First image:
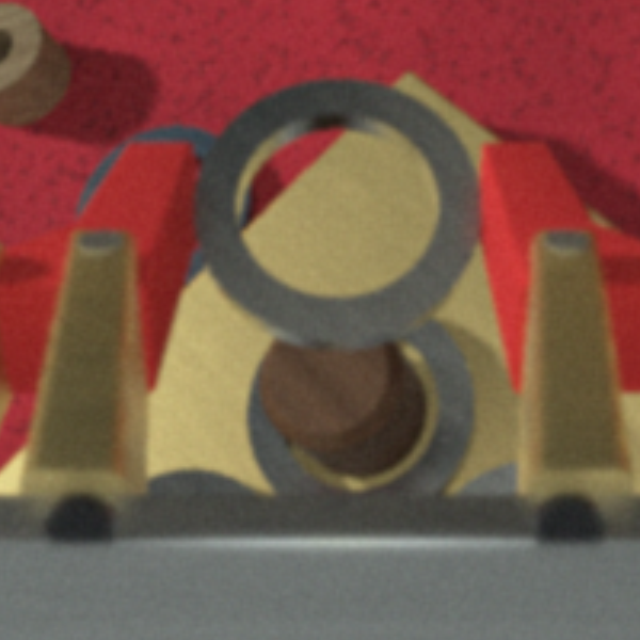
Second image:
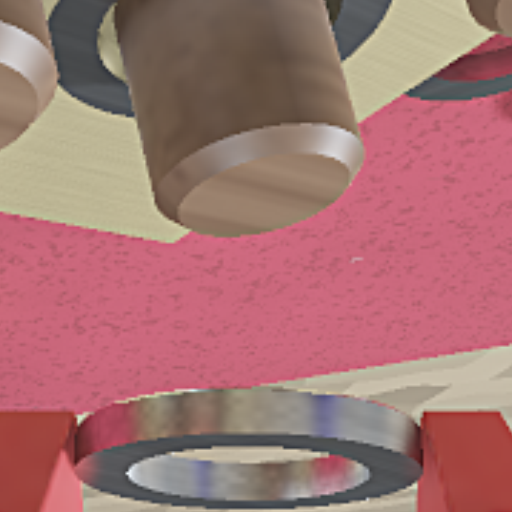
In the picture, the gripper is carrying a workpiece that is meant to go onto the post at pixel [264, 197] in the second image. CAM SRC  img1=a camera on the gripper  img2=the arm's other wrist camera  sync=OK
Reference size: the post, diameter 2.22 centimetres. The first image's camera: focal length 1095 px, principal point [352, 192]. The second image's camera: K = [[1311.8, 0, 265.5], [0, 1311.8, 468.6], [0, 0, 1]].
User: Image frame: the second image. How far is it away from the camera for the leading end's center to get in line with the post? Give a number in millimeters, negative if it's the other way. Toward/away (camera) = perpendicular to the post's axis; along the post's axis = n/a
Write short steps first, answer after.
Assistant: The second image: leading end at [248, 435], post at [264, 197]
The first image: leading end at [338, 216], post at [327, 372]
Let g be the gap along the axis, d the offset away from the second image's camera, and s the offset to the right in the second image
s ≈ -7.6 mm
In the second image it looks 24.5 mm out along the axis: 0.91 g + 0.41 d + 0.01 s = 24.5
In the first image it looks 15.3 mm across the axis (right is positive): 0.6 d - 0.8 s = 15.3
Solving: g = 20.1 mm, d = 15.4 mm
=> -15.4
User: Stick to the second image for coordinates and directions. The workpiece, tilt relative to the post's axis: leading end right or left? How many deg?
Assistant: right, 13°
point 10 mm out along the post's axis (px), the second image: [287, 287]
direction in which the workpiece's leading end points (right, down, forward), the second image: [0.00, -0.97, 0.22]
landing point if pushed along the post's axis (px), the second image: [209, 268]
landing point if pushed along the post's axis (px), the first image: [369, 268]
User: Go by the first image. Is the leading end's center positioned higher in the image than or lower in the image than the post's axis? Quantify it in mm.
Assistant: higher, 15.8 mm
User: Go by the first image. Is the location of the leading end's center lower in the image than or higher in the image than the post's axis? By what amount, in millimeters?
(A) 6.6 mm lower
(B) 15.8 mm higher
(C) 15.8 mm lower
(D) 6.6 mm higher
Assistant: B
